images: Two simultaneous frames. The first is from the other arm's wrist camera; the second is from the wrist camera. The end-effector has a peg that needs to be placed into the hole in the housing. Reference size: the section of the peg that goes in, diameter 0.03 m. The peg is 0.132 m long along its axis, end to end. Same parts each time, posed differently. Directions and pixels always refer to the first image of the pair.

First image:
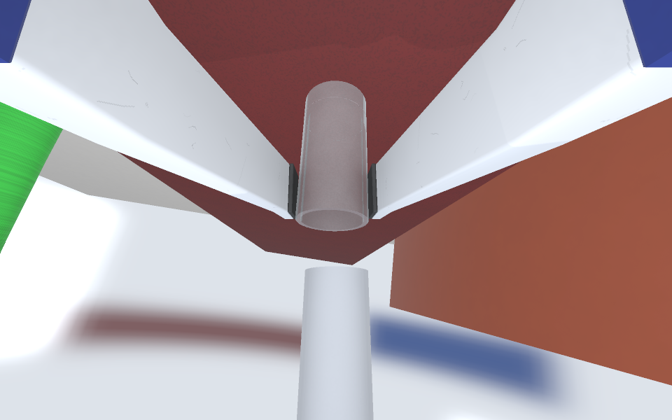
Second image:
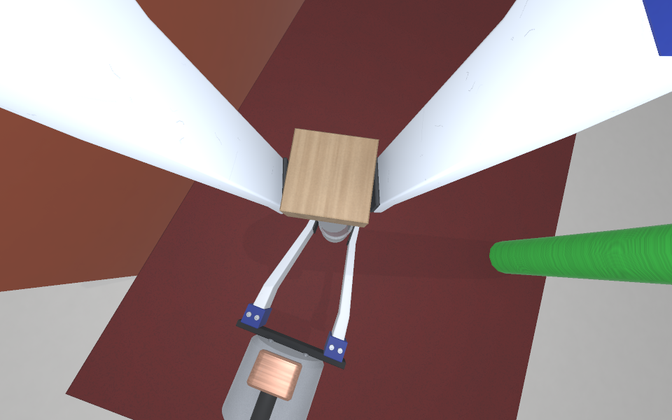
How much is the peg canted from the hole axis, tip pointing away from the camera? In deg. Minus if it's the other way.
1
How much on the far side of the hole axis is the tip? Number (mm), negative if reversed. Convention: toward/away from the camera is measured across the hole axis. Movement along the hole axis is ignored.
0
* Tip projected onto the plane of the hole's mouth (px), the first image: (337, 221)
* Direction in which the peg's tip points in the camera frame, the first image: [0.01, -0.93, 0.37]

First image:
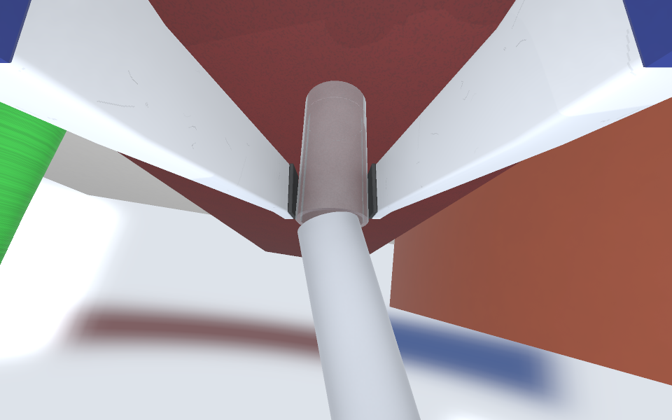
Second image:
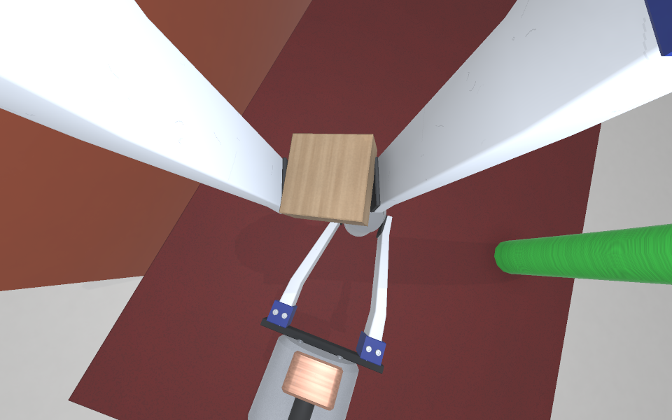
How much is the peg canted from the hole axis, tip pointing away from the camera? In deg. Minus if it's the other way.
7
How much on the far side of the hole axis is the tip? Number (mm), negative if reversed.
-6
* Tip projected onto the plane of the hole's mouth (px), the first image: (328, 217)
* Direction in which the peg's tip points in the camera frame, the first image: [-0.23, -0.87, 0.44]

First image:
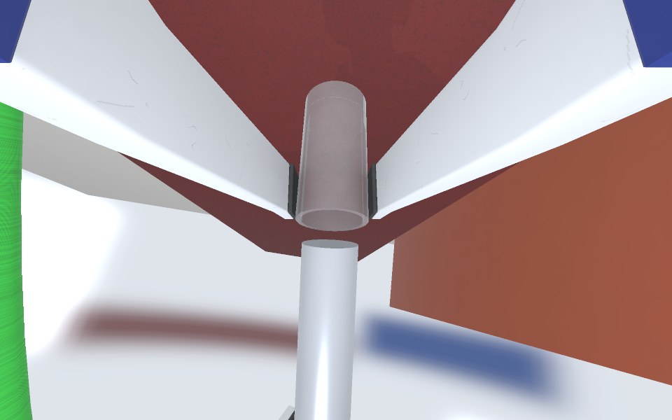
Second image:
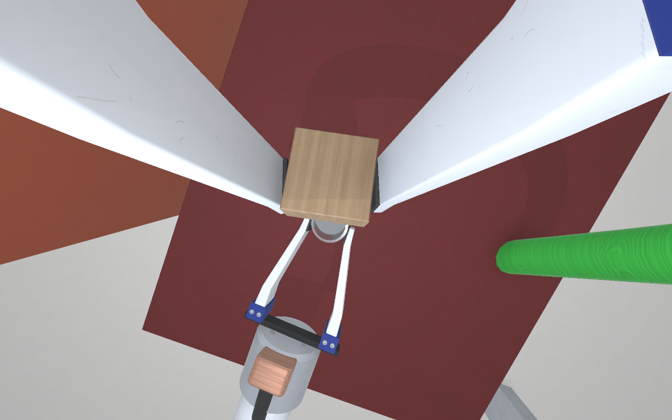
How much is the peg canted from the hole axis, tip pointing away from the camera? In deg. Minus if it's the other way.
-22
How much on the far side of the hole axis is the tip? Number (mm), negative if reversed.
9
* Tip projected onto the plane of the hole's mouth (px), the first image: (330, 225)
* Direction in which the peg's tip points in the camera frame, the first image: [0.04, -1.00, -0.02]

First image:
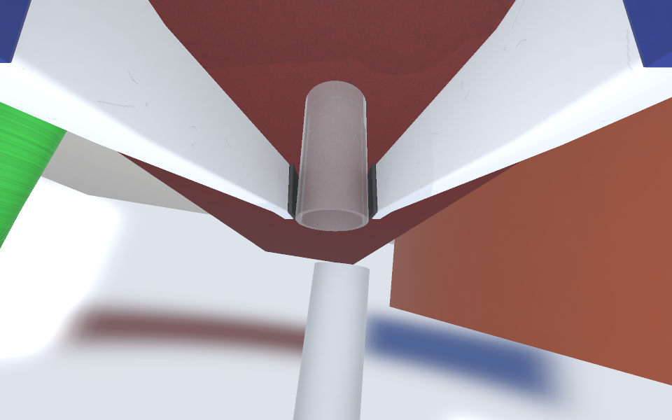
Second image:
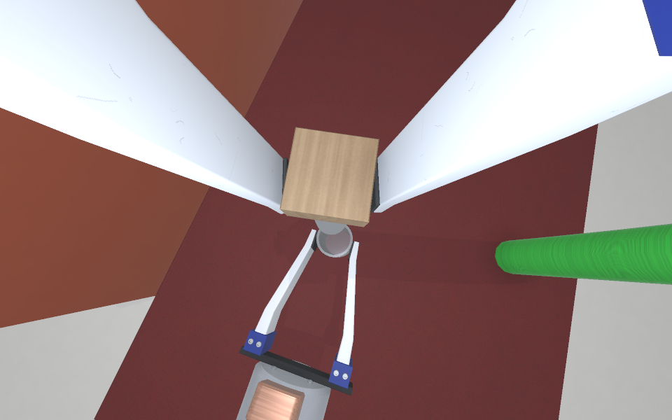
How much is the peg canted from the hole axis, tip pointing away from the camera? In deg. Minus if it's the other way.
-1
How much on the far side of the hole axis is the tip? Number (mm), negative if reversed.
16
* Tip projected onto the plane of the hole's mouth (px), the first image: (342, 230)
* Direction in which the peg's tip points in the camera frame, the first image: [0.11, -0.94, 0.33]

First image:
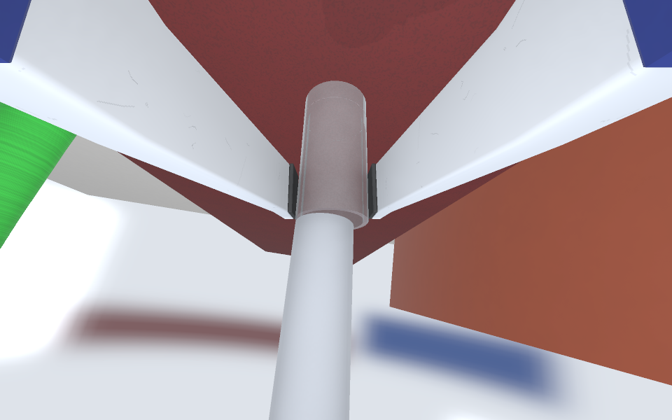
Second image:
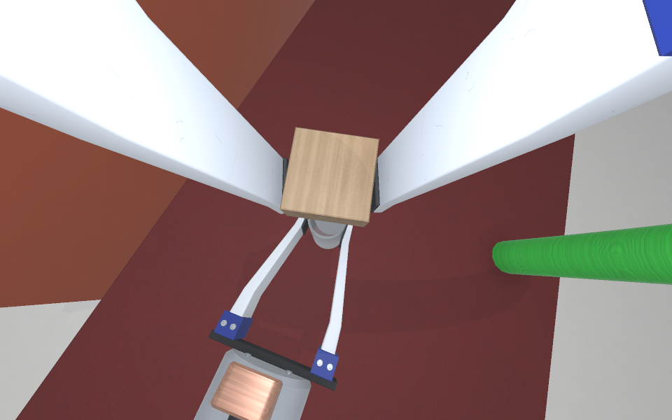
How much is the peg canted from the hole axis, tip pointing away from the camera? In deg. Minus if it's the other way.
5
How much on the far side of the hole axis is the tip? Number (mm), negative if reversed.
2
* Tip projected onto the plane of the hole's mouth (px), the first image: (324, 221)
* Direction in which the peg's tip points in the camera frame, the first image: [0.05, -0.90, 0.44]
